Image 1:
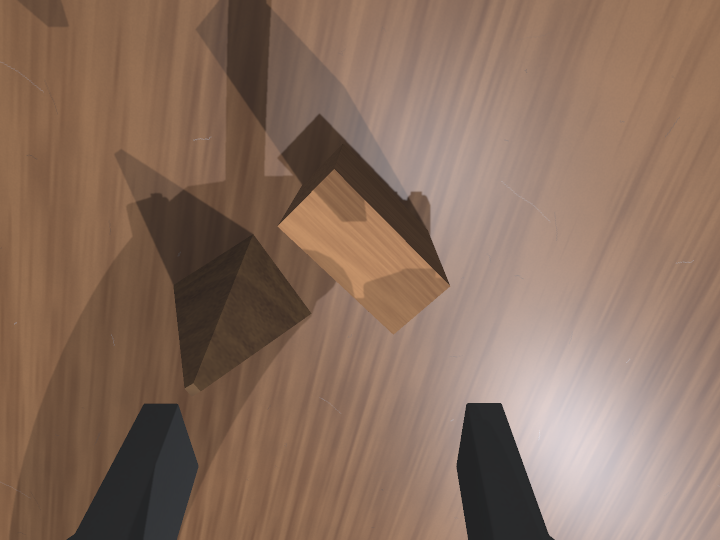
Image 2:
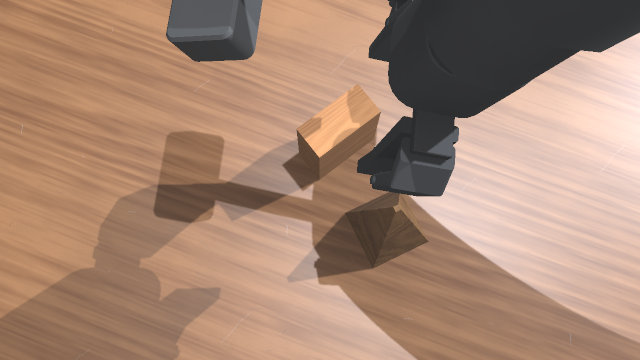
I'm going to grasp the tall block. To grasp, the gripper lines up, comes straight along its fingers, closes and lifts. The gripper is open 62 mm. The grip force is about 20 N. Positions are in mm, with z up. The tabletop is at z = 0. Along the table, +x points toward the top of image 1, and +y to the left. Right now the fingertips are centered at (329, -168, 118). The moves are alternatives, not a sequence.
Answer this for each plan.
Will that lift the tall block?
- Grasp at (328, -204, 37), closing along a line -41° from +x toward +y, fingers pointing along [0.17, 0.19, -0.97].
No
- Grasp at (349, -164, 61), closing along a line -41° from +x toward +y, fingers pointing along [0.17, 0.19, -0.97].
Yes
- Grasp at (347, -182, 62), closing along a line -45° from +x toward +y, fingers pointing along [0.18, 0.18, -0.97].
Yes
